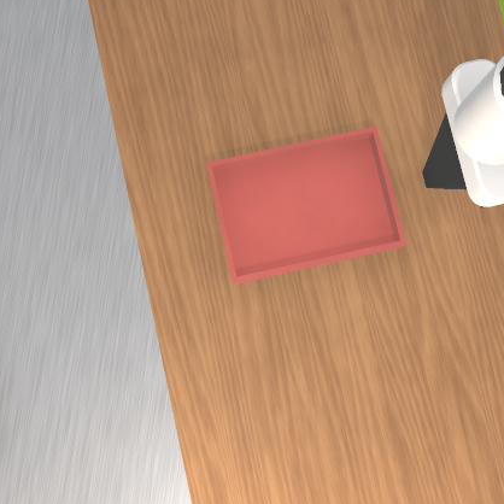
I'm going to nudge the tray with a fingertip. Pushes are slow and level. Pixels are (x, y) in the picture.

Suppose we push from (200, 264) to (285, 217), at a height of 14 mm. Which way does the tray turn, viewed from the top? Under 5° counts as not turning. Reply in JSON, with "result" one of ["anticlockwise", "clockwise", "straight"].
{"result": "straight"}
